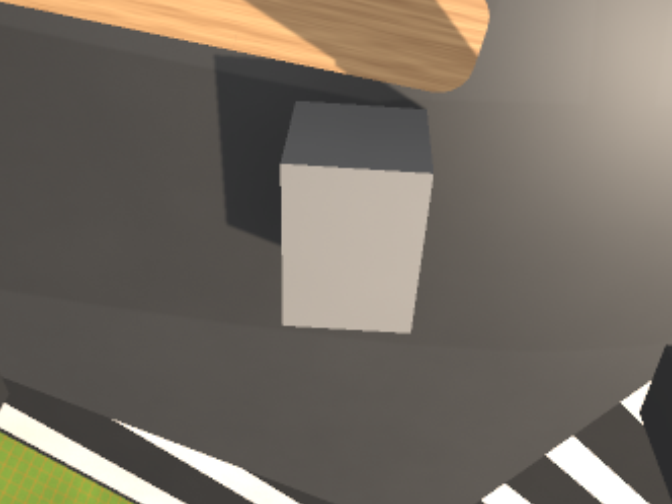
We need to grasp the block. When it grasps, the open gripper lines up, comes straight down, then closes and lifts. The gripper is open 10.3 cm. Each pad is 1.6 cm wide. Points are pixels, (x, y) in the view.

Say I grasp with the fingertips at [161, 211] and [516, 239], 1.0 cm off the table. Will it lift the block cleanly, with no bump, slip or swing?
Yes
